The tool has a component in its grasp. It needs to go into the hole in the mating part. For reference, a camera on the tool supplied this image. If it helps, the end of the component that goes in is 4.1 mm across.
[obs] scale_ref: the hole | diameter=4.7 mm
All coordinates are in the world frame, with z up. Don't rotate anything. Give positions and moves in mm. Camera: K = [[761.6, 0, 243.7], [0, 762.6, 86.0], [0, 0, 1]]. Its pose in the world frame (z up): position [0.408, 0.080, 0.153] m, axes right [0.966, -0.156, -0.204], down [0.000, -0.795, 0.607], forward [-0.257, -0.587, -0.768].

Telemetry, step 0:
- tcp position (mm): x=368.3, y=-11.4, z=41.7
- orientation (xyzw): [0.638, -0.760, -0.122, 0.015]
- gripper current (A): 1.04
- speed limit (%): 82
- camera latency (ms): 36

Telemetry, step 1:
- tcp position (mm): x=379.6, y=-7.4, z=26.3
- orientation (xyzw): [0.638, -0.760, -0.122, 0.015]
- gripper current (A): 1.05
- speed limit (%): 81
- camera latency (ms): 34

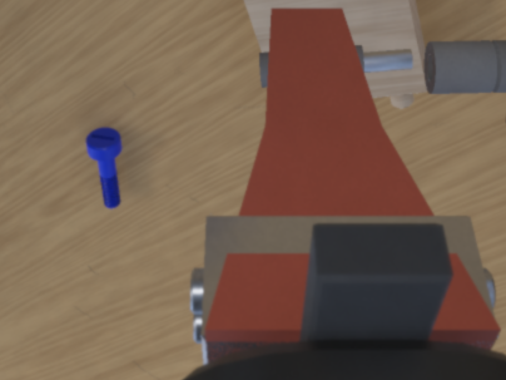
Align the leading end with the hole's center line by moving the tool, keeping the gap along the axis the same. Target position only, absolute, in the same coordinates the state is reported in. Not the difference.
x=383.1, y=-0.3, z=39.1

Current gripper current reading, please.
1.05 A

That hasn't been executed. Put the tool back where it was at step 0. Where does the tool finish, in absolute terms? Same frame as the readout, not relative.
x=368.3, y=-11.4, z=41.7
